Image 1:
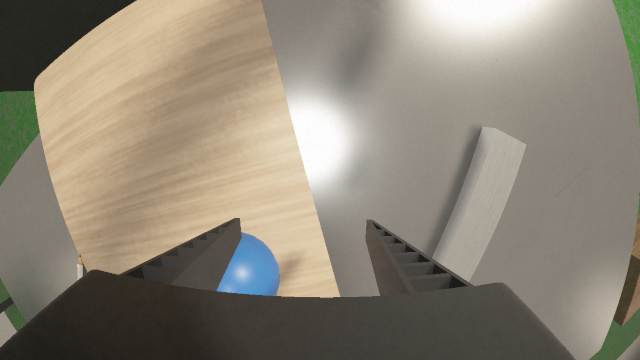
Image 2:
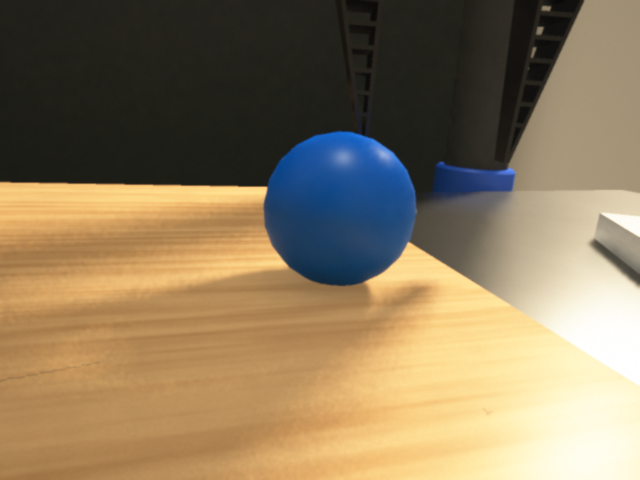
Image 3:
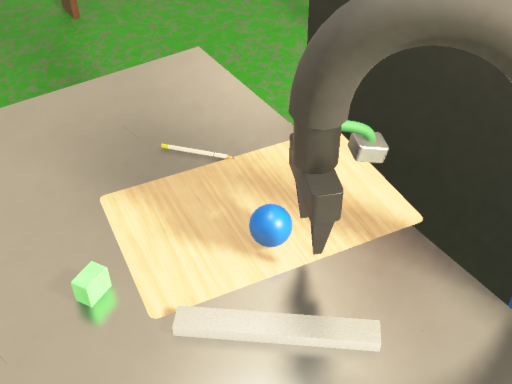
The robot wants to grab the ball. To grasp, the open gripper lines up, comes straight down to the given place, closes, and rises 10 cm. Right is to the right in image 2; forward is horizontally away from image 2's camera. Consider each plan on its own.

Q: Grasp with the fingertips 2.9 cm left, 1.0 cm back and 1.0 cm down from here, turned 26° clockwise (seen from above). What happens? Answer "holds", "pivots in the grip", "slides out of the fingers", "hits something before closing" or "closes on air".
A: closes on air

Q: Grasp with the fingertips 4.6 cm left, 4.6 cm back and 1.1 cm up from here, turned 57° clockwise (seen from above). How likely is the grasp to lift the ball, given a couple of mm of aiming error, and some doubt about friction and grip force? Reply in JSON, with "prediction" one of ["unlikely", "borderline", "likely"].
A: {"prediction": "unlikely"}

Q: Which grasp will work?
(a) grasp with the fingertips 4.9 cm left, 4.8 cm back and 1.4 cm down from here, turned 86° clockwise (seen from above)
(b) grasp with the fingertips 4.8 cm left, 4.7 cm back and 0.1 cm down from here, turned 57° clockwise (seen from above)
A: (a)

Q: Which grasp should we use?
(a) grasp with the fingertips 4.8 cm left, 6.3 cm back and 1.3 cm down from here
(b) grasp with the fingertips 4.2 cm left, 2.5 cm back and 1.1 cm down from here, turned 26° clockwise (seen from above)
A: (a)

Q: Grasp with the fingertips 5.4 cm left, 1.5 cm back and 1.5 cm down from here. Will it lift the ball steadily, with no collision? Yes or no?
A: No

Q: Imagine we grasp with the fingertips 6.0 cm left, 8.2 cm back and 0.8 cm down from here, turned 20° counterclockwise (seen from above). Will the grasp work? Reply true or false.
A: false

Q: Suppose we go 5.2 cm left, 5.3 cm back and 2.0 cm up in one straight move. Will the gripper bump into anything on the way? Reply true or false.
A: false

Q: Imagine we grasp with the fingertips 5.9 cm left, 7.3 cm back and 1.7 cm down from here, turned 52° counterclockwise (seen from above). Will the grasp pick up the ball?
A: No

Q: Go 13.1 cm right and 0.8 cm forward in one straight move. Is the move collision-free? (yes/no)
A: yes
